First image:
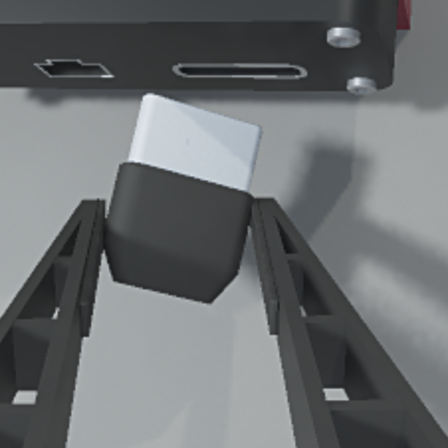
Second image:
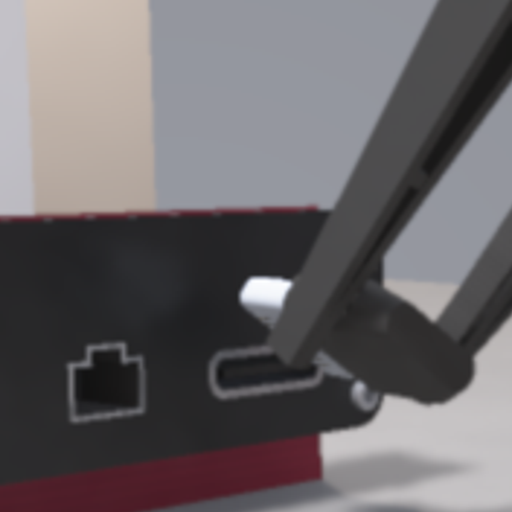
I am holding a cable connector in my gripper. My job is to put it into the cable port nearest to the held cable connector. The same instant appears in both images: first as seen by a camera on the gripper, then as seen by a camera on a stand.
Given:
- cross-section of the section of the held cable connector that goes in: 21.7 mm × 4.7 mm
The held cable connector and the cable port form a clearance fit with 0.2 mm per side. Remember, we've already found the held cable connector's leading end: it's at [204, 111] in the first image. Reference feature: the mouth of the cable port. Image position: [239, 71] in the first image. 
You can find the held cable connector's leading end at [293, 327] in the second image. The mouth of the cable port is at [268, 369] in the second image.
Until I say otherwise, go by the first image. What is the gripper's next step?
Tilt the cable connector's back end 8° right and 4° toward the camera, pivoting on its leading end. Twist it 36° counterclockwise, as seen from its back end. Move the cable connector 5.4 mm right and 6.0 mm away from the camera. Then guide it straight in.

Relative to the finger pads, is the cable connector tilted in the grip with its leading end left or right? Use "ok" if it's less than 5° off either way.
right

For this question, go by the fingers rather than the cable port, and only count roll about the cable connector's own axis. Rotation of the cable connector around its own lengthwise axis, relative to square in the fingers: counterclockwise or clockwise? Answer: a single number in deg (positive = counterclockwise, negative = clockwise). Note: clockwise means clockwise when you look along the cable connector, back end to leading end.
-19
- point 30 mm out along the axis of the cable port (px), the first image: [224, 237]
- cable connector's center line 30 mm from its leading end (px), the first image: [164, 282]
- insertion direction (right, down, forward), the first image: [0.10, -0.98, 0.17]
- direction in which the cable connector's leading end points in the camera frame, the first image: [0.22, -0.97, 0.09]
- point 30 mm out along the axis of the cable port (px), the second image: [412, 381]
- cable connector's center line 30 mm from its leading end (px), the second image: [423, 346]
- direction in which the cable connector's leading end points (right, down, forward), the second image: [-0.51, -0.15, 0.85]
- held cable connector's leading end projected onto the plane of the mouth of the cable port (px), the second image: [250, 324]
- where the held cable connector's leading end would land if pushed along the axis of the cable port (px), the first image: [209, 57]

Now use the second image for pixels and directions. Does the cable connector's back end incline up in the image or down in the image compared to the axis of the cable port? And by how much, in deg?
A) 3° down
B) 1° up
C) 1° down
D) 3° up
A

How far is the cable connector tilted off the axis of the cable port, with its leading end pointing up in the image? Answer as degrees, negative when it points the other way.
3
